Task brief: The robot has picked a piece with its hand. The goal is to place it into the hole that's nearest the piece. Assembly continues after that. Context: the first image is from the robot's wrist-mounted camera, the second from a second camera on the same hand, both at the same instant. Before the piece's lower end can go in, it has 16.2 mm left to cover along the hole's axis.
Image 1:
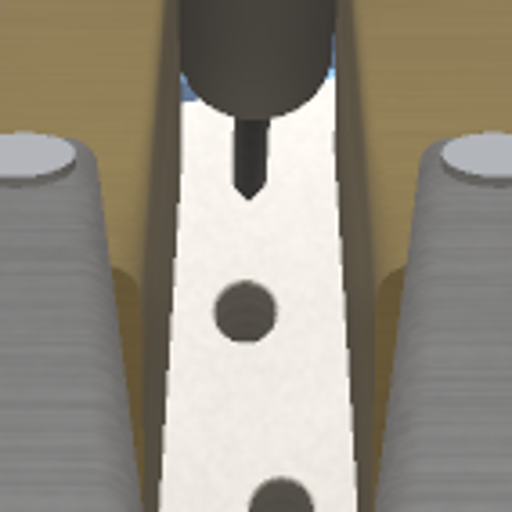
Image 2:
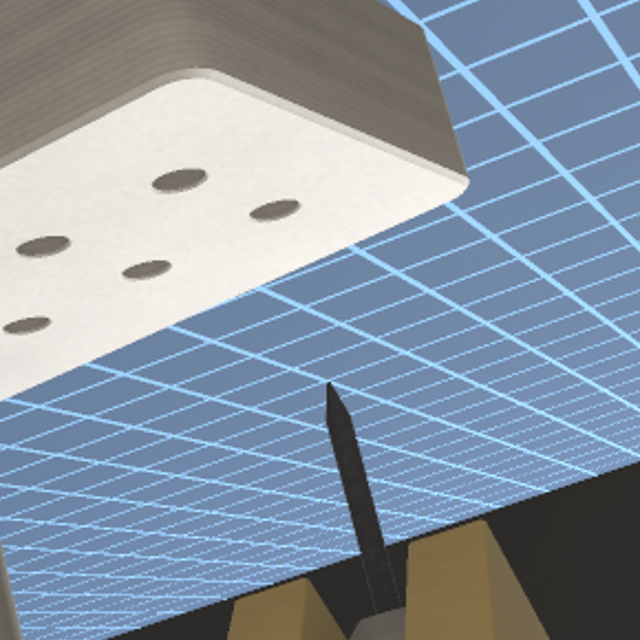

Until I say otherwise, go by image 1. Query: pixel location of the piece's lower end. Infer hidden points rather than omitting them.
[248, 199]
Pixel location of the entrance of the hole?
[245, 312]
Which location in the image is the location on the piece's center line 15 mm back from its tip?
[252, 107]
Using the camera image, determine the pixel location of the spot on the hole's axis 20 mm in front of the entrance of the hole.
[244, 218]
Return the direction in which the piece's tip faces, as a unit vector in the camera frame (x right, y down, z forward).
[-0.02, 0.44, 0.90]
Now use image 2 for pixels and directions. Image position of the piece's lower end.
[328, 382]
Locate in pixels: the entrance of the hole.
[274, 211]
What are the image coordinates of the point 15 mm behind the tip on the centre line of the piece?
[370, 541]
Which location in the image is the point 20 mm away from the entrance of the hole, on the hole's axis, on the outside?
[331, 416]
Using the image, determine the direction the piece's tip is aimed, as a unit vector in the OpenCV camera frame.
[-0.27, -0.95, 0.18]
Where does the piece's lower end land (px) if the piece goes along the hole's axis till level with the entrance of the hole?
[283, 218]
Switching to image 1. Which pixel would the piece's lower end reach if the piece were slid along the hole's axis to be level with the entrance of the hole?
[249, 276]
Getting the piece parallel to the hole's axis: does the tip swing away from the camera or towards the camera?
Away
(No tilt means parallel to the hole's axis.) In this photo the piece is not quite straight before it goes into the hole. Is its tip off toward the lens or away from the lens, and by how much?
Toward the lens, 2°
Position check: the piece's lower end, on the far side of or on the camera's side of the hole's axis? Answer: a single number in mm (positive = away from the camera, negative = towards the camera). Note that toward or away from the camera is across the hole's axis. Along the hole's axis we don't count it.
2.8
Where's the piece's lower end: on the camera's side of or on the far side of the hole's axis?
Far side
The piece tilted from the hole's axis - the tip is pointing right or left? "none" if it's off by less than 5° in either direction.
none
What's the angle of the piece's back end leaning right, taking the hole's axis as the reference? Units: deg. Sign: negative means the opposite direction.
1
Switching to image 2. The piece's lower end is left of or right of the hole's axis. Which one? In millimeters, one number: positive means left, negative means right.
-0.6
